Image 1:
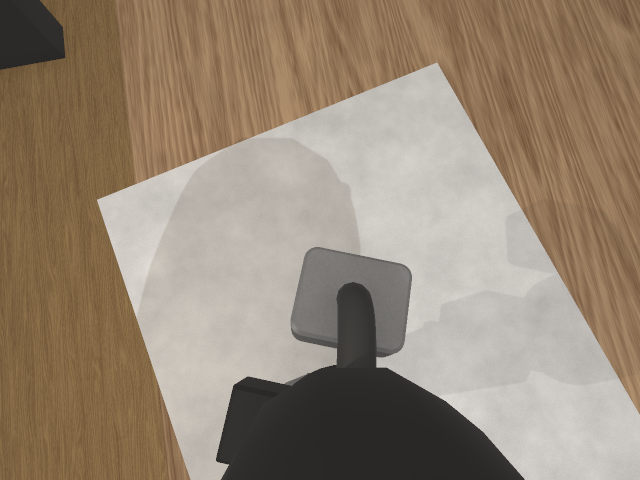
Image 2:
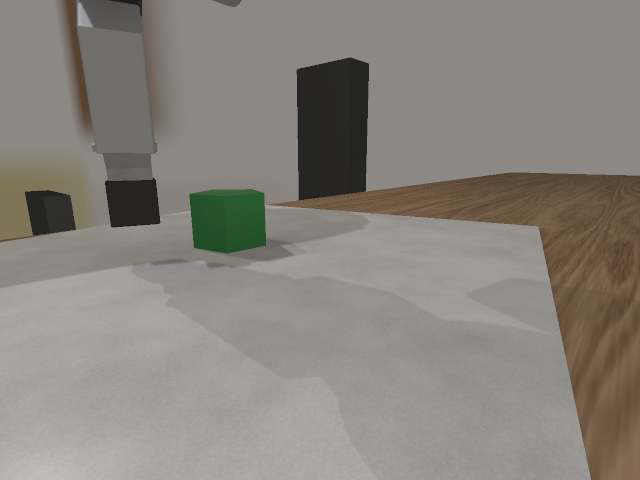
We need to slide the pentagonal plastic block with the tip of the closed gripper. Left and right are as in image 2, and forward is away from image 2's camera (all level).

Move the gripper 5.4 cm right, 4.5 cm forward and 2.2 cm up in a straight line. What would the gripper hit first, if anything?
The pentagonal plastic block
